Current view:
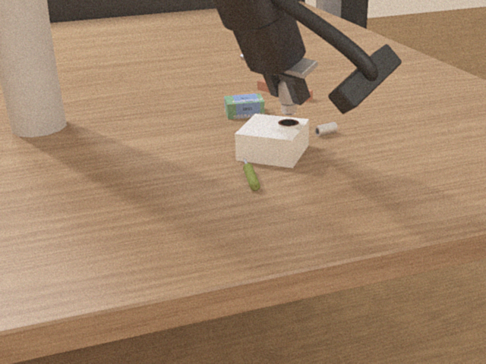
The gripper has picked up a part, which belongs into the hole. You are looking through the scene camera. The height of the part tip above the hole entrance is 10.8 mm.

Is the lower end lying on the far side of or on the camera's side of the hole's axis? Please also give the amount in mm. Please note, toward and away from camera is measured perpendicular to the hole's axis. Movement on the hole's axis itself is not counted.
Can't tell exactly from this view: somewhere between 5.0 mm to the camera's side and 8.0 mm to the far side. A closer look or another angle would help.

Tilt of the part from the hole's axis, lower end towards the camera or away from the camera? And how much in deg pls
0°

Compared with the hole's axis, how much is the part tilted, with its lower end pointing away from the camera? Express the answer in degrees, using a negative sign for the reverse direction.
0

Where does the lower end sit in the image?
(289, 113)

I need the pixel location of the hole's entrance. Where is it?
(288, 122)

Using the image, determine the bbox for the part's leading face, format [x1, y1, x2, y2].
[283, 111, 294, 115]

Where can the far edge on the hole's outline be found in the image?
(288, 119)

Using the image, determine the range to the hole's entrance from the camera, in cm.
62.6 cm

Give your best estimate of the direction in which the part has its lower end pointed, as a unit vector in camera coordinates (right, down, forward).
[0.05, 0.89, 0.45]

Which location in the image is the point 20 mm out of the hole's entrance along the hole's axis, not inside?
(288, 105)

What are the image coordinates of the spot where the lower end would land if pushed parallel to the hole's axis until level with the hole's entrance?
(289, 122)
